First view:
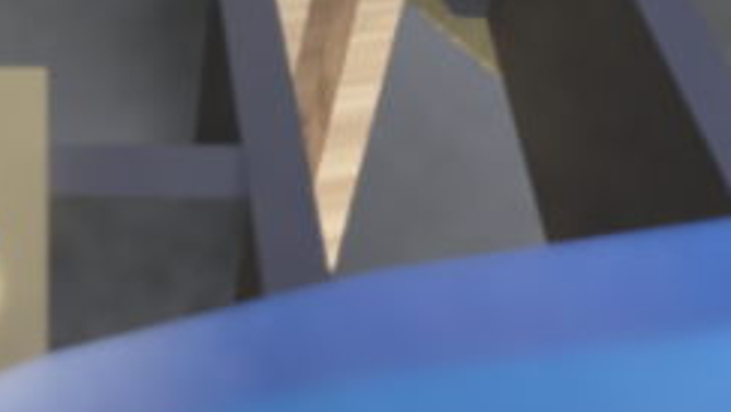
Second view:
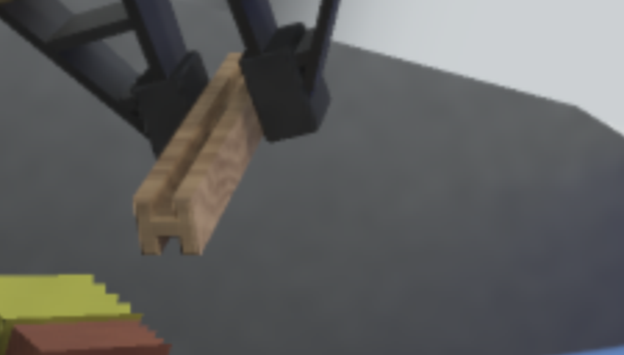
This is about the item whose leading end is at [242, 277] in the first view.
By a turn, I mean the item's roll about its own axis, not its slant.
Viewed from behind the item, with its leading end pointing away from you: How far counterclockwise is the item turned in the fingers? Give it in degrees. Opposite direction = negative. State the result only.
12
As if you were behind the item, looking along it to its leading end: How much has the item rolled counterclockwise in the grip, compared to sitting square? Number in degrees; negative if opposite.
12
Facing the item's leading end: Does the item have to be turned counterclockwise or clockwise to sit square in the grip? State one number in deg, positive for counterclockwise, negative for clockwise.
12
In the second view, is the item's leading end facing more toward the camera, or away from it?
Toward
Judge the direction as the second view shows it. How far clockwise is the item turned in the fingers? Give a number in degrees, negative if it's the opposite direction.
12
